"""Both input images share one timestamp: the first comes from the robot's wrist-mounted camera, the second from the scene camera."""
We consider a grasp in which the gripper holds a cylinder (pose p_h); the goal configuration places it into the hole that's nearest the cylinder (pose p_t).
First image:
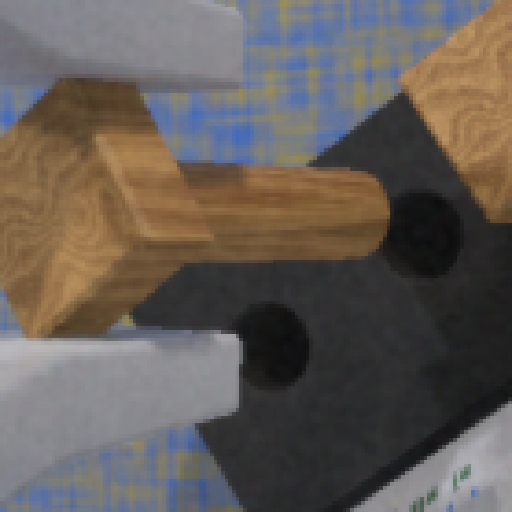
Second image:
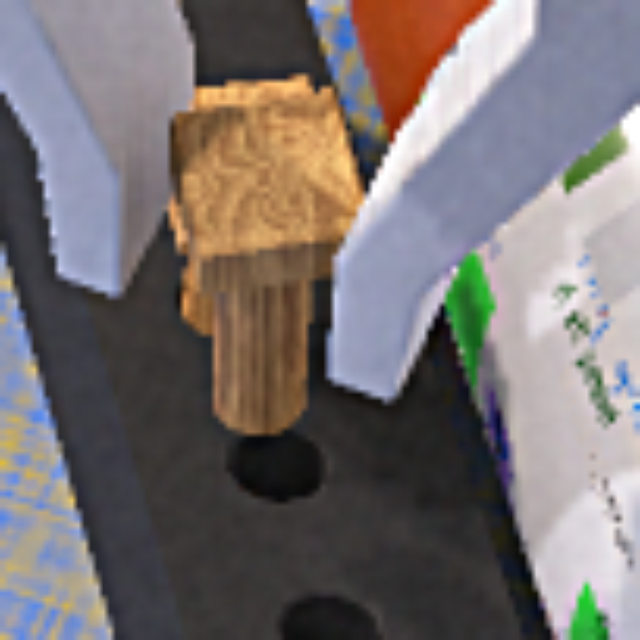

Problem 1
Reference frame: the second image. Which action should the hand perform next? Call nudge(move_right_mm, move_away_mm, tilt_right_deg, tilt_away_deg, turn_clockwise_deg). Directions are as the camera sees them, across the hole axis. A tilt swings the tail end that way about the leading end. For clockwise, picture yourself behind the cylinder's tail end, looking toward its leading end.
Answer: nudge(2.6, 1.9, 3, 12, 0)
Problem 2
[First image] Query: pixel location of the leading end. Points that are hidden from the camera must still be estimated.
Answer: [353, 214]
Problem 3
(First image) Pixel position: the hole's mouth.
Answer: [419, 236]
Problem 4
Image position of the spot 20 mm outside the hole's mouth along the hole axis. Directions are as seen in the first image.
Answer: [337, 235]
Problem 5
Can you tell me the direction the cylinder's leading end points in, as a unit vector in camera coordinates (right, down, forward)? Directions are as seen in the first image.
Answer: [0.50, -0.01, 0.86]
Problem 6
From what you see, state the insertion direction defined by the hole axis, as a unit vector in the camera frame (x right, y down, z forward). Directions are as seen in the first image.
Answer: [0.31, 0.00, 0.95]
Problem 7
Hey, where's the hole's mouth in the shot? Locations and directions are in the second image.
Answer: [278, 462]
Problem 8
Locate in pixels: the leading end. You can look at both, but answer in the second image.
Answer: [258, 396]
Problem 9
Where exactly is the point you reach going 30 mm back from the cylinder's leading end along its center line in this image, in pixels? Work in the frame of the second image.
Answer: [266, 222]
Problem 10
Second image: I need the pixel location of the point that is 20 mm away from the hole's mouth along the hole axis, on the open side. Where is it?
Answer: [299, 316]
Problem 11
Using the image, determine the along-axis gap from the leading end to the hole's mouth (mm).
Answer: 10.7 mm
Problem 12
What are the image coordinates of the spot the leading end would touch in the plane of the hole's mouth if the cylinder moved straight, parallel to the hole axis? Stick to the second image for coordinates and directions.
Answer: [247, 473]
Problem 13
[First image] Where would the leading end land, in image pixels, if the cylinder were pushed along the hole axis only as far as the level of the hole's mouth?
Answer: [395, 216]
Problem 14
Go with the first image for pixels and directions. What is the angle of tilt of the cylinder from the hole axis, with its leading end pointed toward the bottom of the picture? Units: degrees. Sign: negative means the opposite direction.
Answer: -1.0
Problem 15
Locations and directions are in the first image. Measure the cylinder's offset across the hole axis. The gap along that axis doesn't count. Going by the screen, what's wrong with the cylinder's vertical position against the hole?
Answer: It's high
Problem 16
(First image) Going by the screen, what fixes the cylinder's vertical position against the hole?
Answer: Bring it lower
